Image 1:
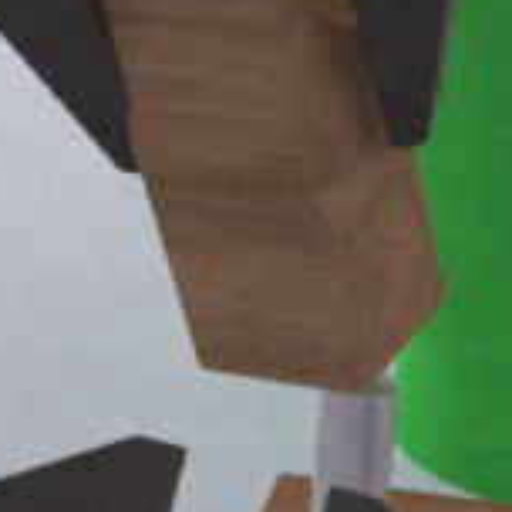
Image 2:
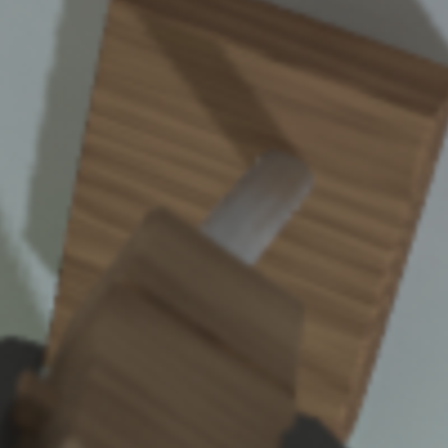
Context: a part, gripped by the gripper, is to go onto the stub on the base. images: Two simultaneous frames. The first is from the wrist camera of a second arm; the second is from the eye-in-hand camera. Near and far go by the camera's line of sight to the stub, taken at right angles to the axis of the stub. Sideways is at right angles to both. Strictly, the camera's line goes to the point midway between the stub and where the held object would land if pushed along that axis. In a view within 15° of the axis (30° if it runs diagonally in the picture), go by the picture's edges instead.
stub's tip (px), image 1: (359, 382)
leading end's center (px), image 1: (324, 332)
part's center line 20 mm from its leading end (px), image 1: (275, 148)
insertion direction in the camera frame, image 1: [-0.09, 0.93, 0.36]
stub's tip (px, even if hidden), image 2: (177, 302)
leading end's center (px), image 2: (186, 315)
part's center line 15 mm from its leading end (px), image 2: (169, 376)
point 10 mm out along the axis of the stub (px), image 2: (139, 348)
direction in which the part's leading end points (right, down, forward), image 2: [0.02, -0.30, 0.95]
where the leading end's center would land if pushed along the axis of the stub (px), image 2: (209, 286)
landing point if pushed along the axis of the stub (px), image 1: (320, 393)
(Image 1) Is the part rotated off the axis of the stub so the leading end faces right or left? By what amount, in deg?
15 degrees right
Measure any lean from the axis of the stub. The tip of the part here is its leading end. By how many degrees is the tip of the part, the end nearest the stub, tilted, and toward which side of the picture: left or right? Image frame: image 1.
15° to the right
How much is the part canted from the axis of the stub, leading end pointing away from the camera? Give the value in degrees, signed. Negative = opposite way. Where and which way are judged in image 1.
9
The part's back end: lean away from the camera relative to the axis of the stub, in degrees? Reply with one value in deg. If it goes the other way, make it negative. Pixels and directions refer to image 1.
-9
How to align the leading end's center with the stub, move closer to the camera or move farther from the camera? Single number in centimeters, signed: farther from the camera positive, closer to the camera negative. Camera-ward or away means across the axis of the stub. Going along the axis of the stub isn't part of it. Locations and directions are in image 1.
0.29
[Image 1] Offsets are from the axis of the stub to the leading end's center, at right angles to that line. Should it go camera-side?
No.
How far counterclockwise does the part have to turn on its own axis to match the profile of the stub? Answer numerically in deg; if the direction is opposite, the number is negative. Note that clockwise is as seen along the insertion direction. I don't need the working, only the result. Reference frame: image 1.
21
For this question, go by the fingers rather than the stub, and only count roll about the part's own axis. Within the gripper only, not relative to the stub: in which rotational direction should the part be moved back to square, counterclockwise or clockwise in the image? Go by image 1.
Counterclockwise
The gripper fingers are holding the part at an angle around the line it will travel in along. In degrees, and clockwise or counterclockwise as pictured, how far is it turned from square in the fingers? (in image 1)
21 degrees, clockwise
